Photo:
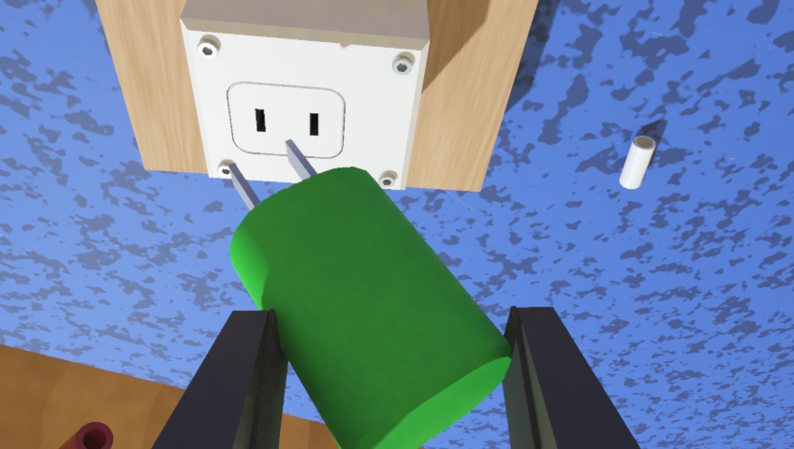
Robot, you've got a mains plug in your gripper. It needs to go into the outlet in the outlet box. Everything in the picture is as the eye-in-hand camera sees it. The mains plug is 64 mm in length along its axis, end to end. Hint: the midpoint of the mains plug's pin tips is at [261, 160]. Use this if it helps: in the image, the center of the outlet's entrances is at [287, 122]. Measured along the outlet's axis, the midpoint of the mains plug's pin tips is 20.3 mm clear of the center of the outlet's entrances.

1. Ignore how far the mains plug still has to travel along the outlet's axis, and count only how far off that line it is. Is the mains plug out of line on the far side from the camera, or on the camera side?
On the camera side, 5.5 mm.

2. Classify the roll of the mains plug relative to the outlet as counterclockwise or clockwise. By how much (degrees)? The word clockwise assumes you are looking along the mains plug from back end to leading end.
6° counterclockwise

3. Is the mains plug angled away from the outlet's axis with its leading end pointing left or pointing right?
left

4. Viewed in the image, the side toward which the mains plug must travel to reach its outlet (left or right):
Right

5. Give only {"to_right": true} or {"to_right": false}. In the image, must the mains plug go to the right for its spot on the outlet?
{"to_right": true}
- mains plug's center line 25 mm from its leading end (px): [320, 244]
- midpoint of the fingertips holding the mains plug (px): [393, 333]
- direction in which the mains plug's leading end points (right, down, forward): [-0.55, -0.69, 0.47]
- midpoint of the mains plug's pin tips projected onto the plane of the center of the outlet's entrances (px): [273, 101]
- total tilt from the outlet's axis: 33°
